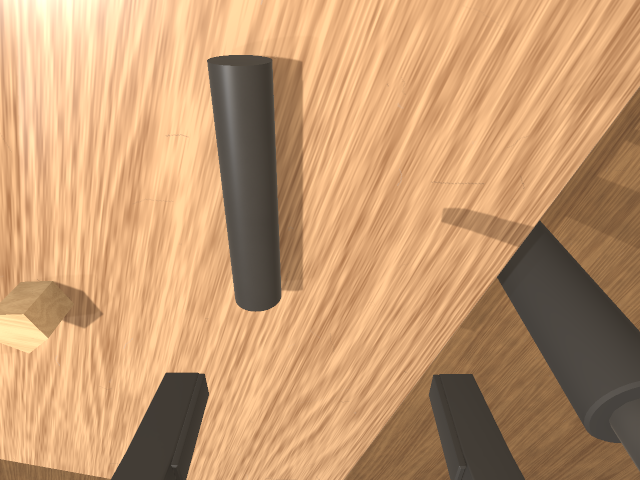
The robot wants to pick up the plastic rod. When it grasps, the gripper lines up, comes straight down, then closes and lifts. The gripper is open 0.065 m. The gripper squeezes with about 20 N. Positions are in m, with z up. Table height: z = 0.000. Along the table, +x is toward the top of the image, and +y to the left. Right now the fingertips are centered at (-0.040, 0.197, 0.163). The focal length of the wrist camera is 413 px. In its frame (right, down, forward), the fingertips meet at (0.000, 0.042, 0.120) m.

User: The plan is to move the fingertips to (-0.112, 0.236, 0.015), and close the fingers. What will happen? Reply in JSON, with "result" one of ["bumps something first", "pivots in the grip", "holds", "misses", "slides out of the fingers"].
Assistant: {"result": "holds"}

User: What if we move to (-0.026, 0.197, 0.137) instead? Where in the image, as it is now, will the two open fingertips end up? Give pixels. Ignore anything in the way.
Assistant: (219, 289) and (418, 290)

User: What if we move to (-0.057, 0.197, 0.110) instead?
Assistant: (242, 305) and (396, 305)

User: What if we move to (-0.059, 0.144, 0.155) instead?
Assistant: (380, 400) and (575, 401)

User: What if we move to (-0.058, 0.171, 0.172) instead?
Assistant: (299, 445) and (517, 446)

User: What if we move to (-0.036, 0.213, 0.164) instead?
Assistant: (150, 376) and (379, 377)
